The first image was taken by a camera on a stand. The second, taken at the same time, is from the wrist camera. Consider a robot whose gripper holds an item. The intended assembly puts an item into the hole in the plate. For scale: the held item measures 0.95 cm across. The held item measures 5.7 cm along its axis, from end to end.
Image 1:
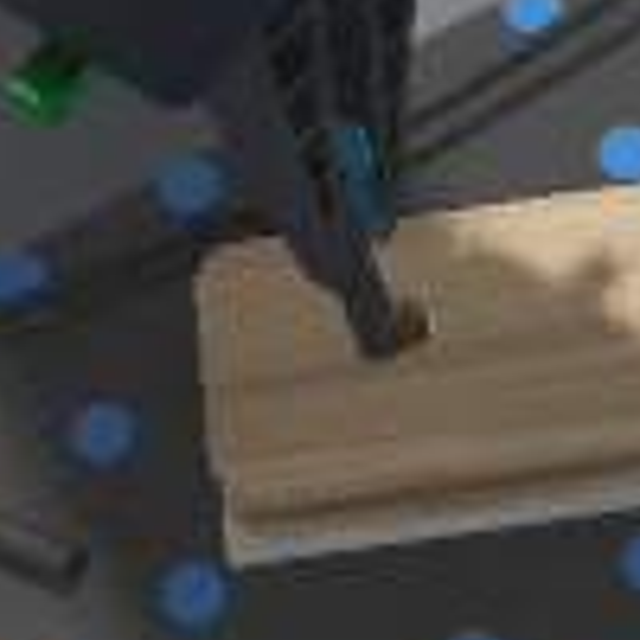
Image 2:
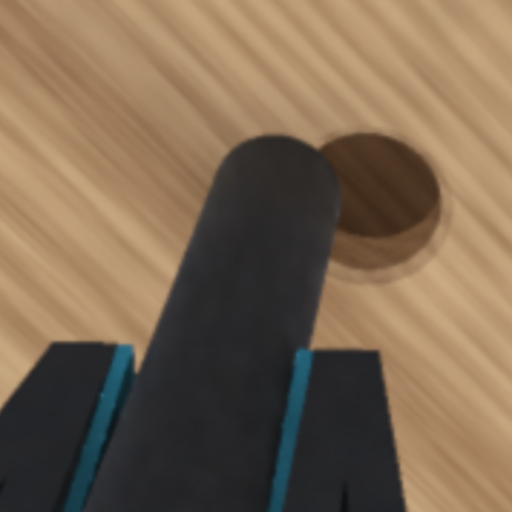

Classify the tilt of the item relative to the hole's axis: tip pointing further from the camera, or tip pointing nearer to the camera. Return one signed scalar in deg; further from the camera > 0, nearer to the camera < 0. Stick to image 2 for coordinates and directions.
+4

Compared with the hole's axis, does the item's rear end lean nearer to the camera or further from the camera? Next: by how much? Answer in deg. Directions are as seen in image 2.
Nearer, 4°
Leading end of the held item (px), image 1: (379, 343)
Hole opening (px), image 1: (402, 324)
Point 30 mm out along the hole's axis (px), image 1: (382, 246)
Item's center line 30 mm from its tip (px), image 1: (351, 262)
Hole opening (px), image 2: (366, 207)
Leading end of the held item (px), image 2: (276, 196)
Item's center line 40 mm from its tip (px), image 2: (203, 439)
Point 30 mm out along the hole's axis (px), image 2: (335, 408)
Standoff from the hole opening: 0.5 mm
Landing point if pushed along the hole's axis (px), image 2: (277, 193)
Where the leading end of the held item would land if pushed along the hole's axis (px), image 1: (380, 344)

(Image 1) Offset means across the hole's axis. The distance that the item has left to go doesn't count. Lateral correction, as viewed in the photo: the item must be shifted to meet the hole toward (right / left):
Right
